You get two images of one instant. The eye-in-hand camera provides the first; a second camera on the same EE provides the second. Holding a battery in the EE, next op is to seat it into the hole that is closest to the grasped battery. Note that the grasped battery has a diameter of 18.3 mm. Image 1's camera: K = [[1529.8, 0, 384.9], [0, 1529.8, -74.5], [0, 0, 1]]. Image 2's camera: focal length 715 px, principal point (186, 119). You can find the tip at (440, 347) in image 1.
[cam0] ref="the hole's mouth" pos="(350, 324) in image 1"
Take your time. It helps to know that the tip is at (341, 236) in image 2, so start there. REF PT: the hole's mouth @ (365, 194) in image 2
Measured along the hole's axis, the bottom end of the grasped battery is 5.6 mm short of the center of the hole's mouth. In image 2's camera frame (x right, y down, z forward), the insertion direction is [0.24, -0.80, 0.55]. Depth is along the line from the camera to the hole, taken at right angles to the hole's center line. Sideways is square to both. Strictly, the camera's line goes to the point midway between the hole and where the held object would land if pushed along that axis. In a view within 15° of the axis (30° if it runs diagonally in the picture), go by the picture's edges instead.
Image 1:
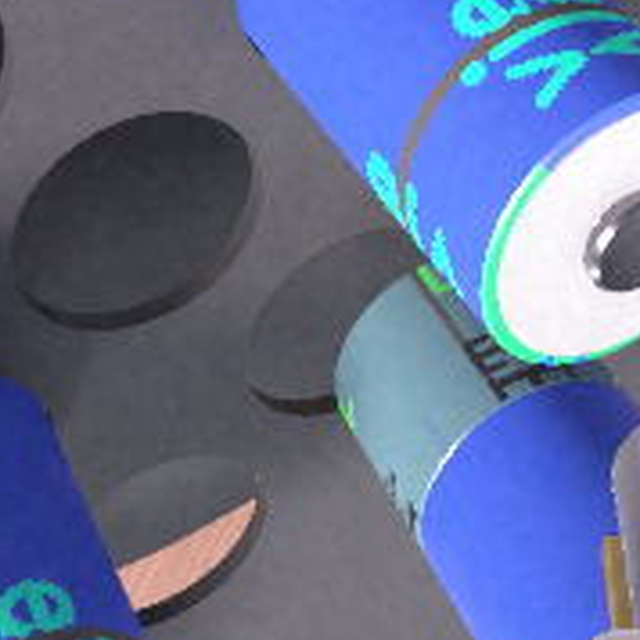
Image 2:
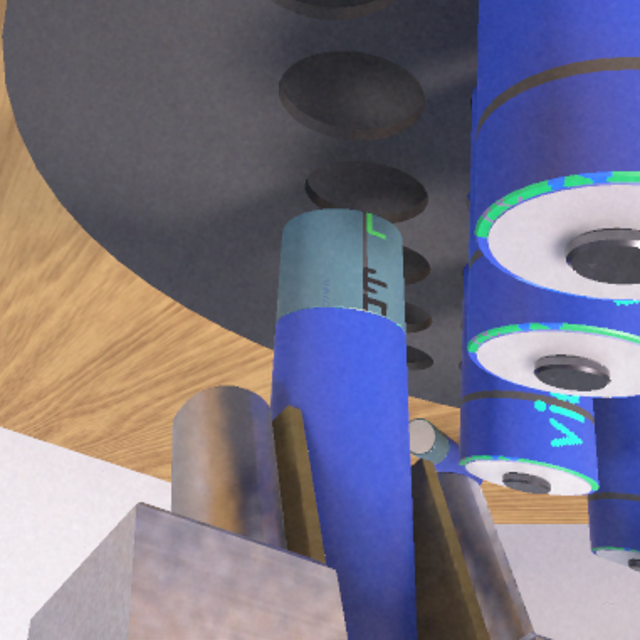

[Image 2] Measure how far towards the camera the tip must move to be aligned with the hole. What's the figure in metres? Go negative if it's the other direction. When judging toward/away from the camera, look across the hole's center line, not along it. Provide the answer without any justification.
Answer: 0.0042

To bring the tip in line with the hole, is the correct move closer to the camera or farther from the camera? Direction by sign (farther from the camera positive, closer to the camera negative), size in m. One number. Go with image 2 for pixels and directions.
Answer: -0.0042

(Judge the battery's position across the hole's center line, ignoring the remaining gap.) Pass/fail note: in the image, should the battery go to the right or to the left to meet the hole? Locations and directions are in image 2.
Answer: To the right

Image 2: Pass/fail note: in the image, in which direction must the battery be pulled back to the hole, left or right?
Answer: Right

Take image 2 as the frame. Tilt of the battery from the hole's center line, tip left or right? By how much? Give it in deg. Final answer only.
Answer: Left, 6°

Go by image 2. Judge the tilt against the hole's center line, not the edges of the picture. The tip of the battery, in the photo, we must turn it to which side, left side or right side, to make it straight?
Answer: right

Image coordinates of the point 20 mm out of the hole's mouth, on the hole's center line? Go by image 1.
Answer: (480, 506)

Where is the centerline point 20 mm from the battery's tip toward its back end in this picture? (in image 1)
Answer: (568, 530)

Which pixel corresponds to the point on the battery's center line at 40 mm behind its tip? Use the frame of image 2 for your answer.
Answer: (336, 523)

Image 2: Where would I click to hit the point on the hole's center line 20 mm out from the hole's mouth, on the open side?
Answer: (350, 316)

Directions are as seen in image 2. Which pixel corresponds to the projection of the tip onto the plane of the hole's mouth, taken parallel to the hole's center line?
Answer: (345, 205)

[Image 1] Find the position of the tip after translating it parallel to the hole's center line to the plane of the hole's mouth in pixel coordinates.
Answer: (405, 302)
